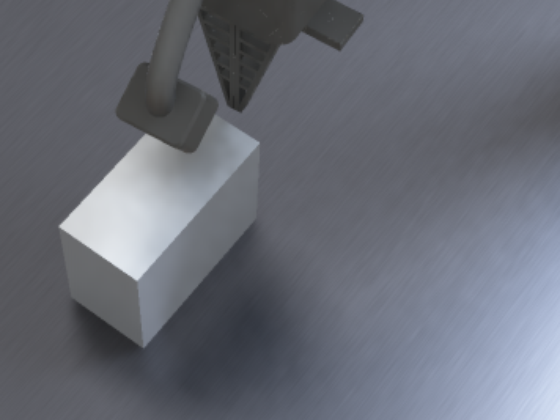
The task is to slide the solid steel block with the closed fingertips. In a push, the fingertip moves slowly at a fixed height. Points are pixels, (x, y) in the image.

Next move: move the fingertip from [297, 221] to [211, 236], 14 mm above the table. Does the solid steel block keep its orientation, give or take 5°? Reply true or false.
false
